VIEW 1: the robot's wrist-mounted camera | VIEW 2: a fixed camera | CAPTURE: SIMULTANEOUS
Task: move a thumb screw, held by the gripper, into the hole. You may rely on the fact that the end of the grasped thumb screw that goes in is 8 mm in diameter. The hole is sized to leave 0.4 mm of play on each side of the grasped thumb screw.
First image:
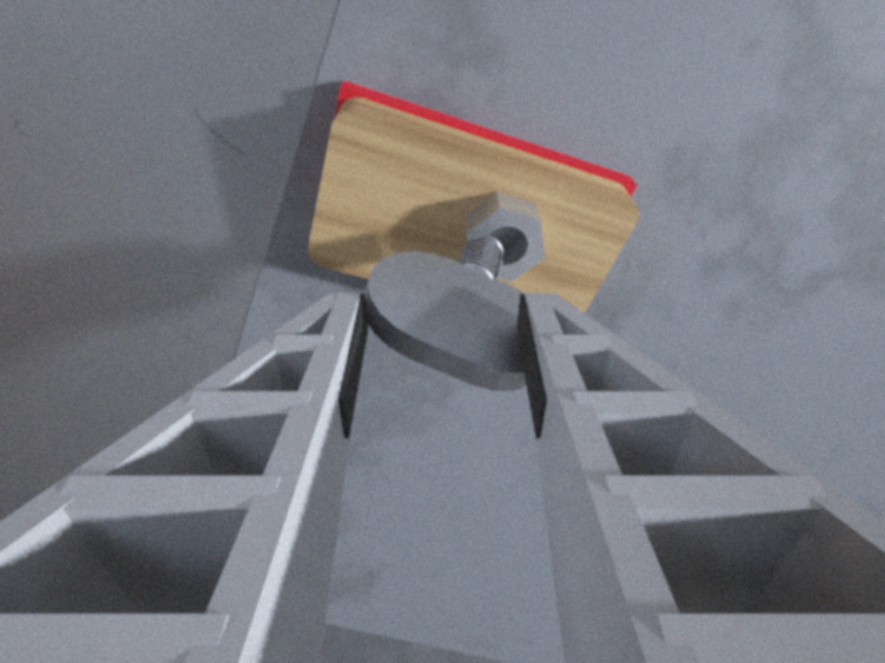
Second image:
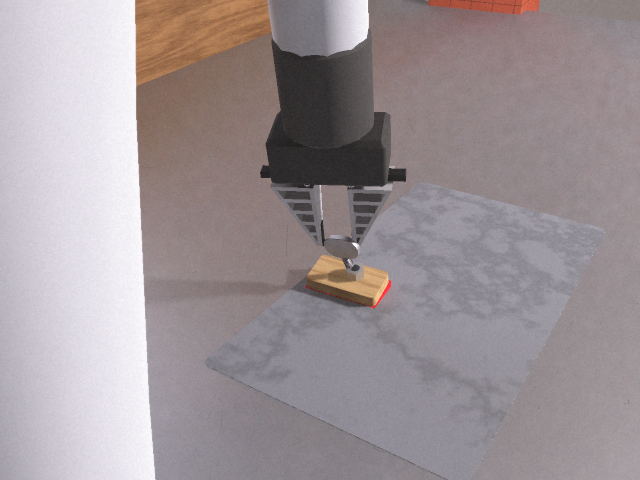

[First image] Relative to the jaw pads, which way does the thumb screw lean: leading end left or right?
Right

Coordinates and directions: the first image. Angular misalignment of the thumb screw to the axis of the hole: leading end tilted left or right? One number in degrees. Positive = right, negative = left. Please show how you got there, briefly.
Leading end at (484, 251)
30 mm back along its center line: (450, 345)
If it were straight, that would be at (496, 342)
The difference has a component of 45.9 px left
At about 6.34 px/mm, that's 45.9 / 6.34 = 7.2 mm
Its tail end leans asin(7.2 / 30) = 14° that way, so its leading end points right
Answer: 14

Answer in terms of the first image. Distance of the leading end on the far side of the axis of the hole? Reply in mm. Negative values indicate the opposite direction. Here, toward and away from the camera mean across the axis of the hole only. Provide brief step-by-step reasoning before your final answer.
The first image: leading end at (484, 251), hole at (506, 246)
The second image: leading end at (349, 265), hole at (354, 267)
Let g be the gap along the axis, d the offset away from the first image's camera, and s the offset to the right in the first image
s ≈ -4.5 mm
In the first image it looks 0.0 mm out along the axis: 0.47 g + 0.88 d + 0.04 s = 0.0
In the second image it looks 2.3 mm out along the axis: 0.73 g - 0.68 d + 0.03 s = 2.3
Solving: g = 2.4 mm, d = -1.1 mm
Answer: -1.1

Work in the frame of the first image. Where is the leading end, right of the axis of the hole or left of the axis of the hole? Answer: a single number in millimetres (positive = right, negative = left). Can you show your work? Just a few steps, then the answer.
Leading end at (484, 251), hole at (506, 246)
Gap along the axis ≈ 2.4 mm
Pushed straight in, it lands at (483, 245)
Its miss has a component of 22.3 px left
Scale that way ≈ 4.93 px/mm
Offset = 22.3 / 4.93 = 4.5 mm
Answer: -4.5
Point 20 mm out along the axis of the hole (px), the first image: (517, 299)
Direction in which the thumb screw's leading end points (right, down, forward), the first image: [0.24, -0.61, 0.76]
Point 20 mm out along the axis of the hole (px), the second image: (353, 250)
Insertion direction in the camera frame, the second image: [0.08, 0.76, 0.64]
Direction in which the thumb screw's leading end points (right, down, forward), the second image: [0.32, 0.72, 0.62]
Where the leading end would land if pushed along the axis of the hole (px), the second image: (349, 267)

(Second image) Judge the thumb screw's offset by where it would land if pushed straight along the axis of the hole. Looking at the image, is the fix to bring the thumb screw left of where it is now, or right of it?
The fix is to bring it right.
